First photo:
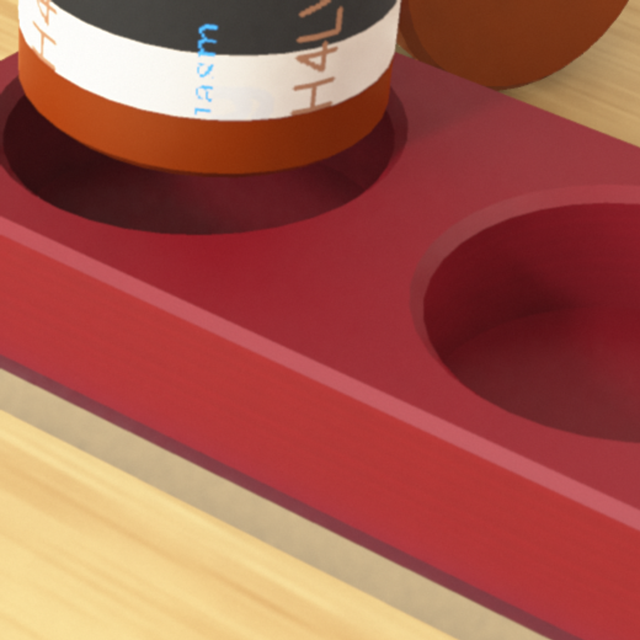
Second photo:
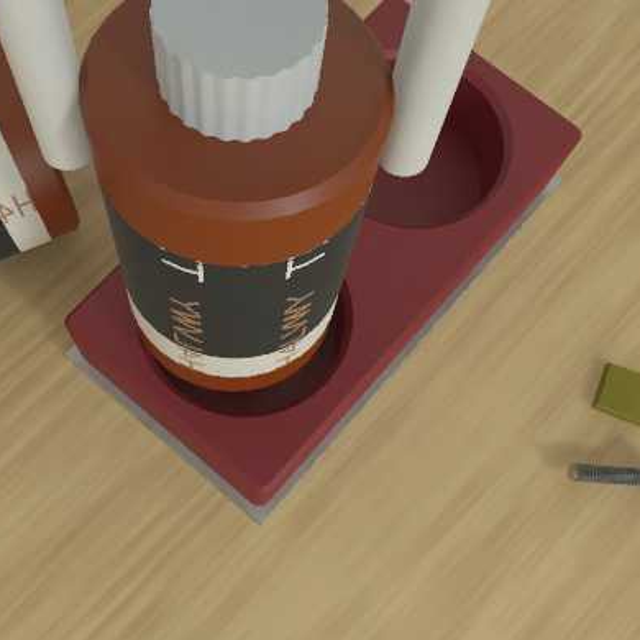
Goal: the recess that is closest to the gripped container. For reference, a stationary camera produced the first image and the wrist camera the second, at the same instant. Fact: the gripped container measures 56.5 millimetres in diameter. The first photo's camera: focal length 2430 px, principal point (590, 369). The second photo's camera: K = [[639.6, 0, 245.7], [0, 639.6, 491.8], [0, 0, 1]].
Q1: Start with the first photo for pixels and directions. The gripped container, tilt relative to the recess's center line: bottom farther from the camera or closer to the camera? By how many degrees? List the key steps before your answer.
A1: If it were straight, the gripped container would be seen about 60° from end-on
It's seen about 60° from end-on
Its rear end leans 60 - 60 = 0°
Answer: 0°
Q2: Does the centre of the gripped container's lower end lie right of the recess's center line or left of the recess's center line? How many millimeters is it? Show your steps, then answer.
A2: Bottom at (205, 85), recess at (200, 121)
Gap along the axis ≈ 4.3 mm
Pushed straight in, it lands at (206, 109)
Its miss has a component of 5.4 px right
Scale that way ≈ 6.54 px/mm
Offset = 5.4 / 6.54 = 0.8 mm
Answer: 0.8 mm right
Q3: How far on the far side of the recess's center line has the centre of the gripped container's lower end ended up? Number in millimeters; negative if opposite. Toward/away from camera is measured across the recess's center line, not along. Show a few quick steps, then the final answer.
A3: The first photo: bottom at (205, 85), recess at (200, 121)
The second photo: bottom at (232, 303), recess at (244, 312)
Let g be the gap along the axis, d the offset away from the first photo's camera, and s the offset to the right in the first photo
s ≈ 0.8 mm
In the first photo it looks 5.5 mm out along the axis: 0.86 g + 0.51 d = 5.5
In the second photo it looks -3.7 mm across the axis (right is positive): -1.0 d - 0.03 s = -3.7
Solving: g = 4.2 mm, d = 3.7 mm
Answer: 3.7
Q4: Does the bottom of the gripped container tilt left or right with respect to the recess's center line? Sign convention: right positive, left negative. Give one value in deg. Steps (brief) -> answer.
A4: Bottom at (205, 85)
10 mm back along its center line: (209, 28)
If it were straight, that would be at (204, 28)
The difference has a component of 5.1 px right
At about 6.66 px/mm, that's 5.1 / 6.66 = 0.8 mm
Its rear end leans asin(0.8 / 10) = 5° that way, so its bottom points left
Answer: -5
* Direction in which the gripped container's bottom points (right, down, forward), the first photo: [-0.15, 0.80, 0.58]
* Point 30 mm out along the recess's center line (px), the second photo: (247, 257)
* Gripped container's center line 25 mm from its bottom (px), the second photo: (233, 248)
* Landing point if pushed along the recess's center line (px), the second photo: (232, 309)
